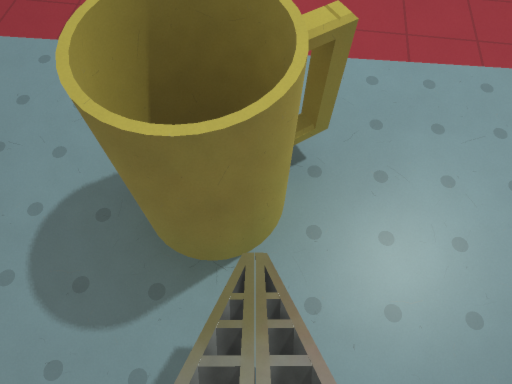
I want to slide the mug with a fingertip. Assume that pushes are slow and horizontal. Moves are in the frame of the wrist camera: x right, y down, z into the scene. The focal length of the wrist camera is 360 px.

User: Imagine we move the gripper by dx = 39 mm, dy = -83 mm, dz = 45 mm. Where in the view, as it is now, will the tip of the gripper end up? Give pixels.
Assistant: (346, 54)

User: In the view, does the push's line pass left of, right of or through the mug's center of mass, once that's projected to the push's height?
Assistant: Right of it

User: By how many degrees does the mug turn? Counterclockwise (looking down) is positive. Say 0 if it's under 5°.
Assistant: 8
